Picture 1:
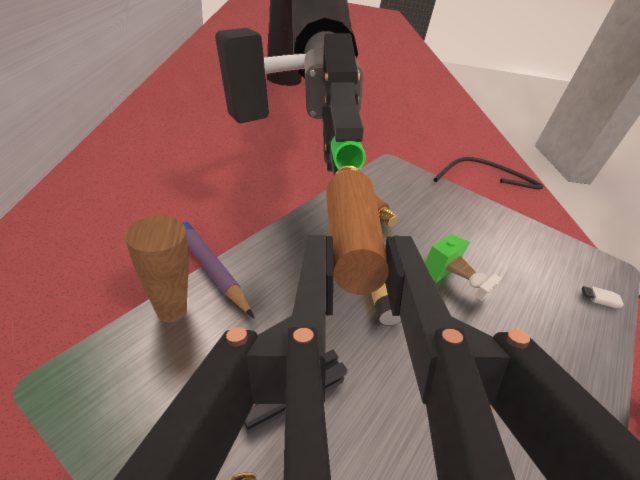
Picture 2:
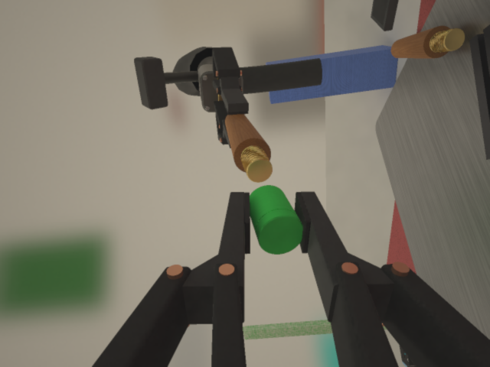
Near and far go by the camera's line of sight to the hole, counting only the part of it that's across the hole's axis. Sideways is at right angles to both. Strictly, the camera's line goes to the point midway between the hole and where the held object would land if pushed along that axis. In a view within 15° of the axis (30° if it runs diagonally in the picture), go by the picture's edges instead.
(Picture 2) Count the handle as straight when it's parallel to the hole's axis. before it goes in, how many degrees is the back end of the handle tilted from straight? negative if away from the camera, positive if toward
+4°
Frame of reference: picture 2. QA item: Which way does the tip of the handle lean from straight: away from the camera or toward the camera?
The tip leans 4° away from the camera.
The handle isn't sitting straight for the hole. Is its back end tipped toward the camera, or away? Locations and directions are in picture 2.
Toward
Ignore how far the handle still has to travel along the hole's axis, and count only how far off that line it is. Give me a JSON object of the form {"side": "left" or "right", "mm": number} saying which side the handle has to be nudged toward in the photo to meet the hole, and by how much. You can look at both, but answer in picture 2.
{"side": "left", "mm": 4.0}
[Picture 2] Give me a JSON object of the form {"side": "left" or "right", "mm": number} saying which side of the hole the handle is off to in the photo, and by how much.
{"side": "right", "mm": 4.0}
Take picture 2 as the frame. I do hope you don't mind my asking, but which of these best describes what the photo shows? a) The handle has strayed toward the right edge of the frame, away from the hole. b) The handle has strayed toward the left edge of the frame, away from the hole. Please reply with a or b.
a
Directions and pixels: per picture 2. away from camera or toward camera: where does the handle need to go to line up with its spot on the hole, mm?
away from camera, 2.6 mm
